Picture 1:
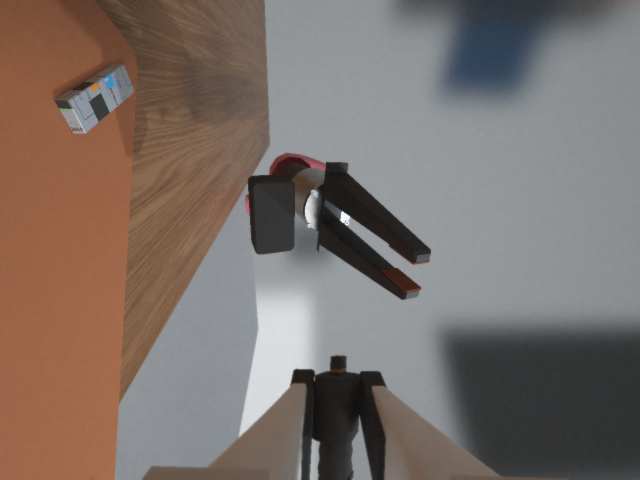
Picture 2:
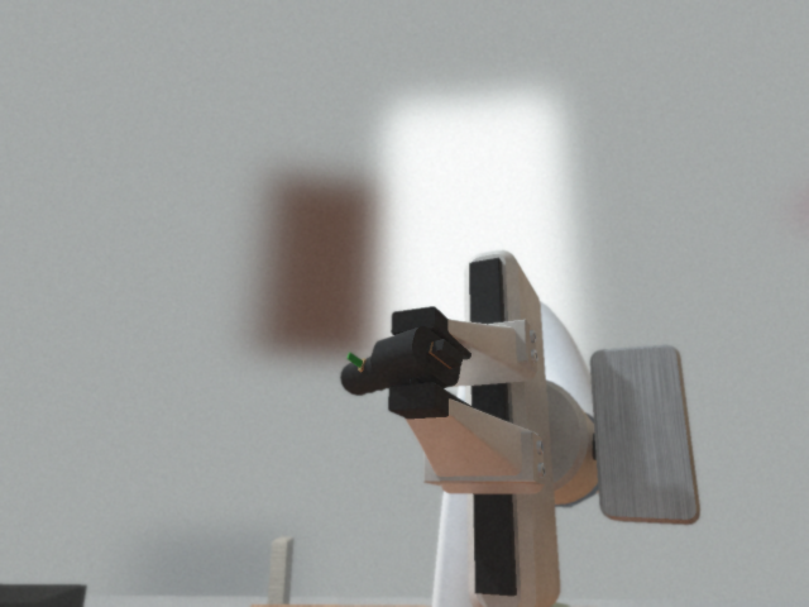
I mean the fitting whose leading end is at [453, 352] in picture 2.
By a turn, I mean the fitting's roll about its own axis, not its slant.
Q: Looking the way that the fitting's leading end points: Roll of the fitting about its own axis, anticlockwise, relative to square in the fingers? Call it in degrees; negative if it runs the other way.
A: 17

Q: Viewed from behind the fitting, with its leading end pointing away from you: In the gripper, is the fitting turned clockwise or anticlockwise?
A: anticlockwise

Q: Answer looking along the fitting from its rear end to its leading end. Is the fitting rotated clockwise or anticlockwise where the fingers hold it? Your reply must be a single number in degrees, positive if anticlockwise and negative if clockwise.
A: 17
